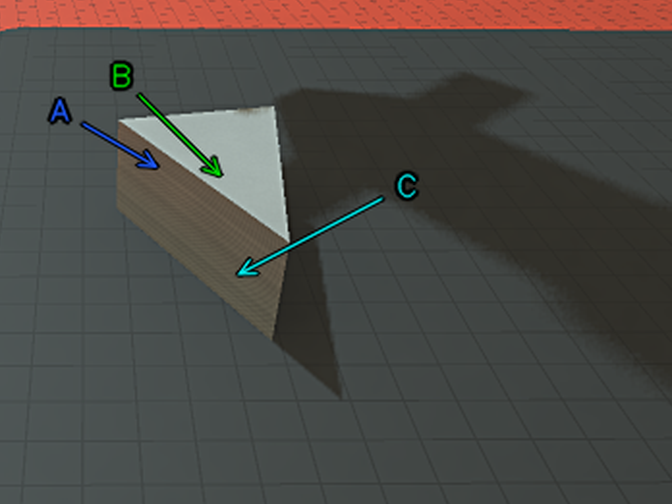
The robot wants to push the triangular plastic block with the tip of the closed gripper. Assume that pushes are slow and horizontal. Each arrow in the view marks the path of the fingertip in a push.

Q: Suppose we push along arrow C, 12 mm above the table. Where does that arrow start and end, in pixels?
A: From (381, 198) to (239, 273)

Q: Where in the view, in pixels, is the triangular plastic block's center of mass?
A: (218, 196)

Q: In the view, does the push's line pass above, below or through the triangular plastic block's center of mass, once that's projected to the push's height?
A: Below it

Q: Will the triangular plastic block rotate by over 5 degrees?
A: Yes.
